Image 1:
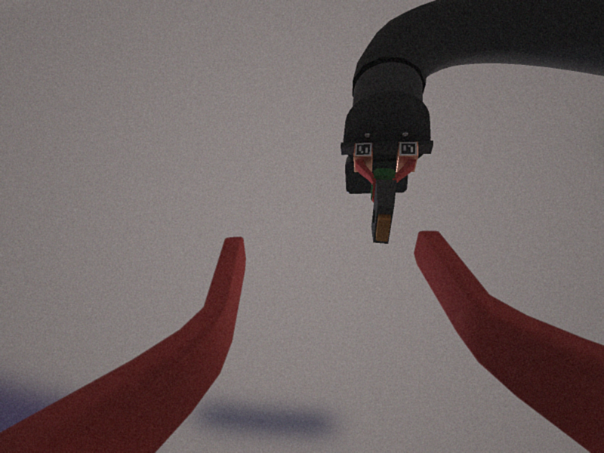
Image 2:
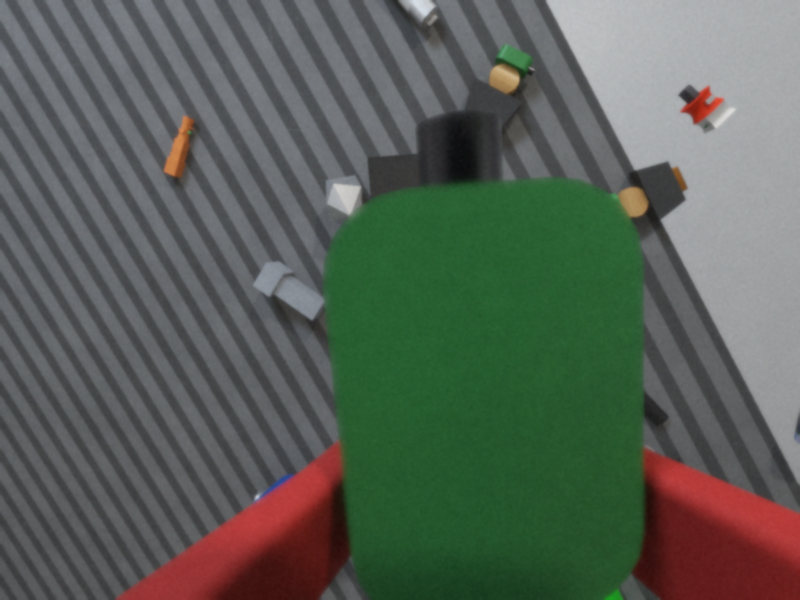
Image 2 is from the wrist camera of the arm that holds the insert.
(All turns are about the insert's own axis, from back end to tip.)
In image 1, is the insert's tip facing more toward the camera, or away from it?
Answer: toward
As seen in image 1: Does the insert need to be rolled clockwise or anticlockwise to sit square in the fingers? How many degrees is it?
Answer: anticlockwise, 3°
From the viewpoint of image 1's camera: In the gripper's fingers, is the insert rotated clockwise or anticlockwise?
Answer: clockwise
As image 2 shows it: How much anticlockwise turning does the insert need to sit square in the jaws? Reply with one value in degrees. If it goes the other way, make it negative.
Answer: -3
